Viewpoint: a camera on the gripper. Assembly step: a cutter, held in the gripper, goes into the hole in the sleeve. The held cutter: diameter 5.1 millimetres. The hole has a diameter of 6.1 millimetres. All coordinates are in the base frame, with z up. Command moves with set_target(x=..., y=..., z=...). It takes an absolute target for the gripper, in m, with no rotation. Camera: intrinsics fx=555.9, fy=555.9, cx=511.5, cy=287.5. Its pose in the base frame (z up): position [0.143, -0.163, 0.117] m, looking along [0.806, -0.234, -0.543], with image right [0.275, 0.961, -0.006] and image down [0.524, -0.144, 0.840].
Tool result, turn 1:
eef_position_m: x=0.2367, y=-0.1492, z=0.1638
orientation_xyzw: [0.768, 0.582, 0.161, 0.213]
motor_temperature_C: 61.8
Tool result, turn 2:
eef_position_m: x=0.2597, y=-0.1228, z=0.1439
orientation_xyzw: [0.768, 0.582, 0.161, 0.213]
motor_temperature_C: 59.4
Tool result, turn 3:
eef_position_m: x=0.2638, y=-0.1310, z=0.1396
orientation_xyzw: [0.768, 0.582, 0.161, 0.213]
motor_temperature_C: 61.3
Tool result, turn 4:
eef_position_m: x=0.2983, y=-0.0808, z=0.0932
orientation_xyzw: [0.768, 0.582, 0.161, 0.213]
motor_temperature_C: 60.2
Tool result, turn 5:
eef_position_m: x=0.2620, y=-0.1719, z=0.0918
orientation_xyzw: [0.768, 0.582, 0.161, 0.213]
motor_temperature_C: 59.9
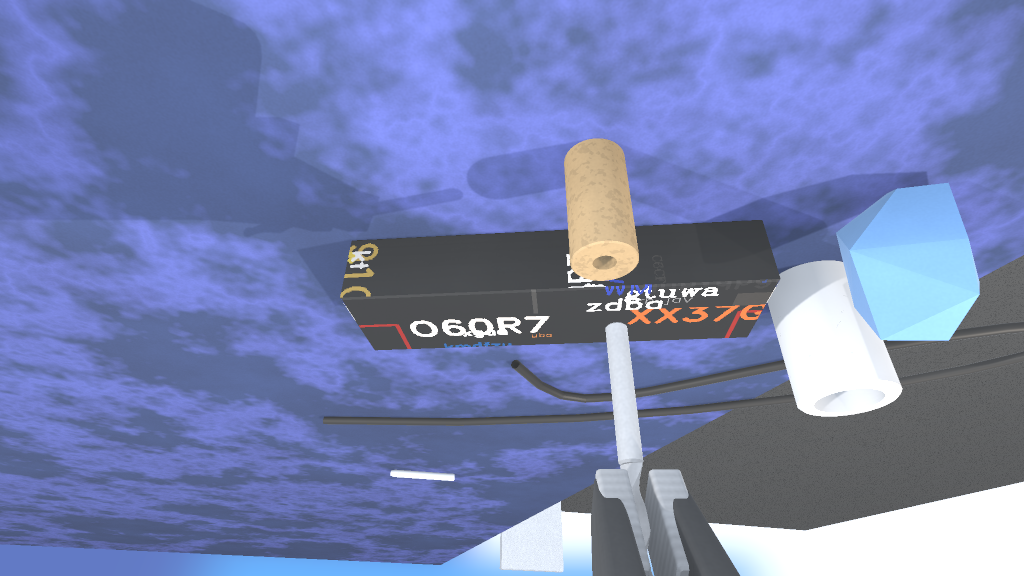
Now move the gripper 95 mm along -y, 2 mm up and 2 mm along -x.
set_target(x=0.2600, y=-0.2669, z=0.0938)

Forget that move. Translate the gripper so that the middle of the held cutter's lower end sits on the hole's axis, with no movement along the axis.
set_target(x=0.2591, y=-0.1728, z=0.0918)

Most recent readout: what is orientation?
[0.768, 0.582, 0.161, 0.213]
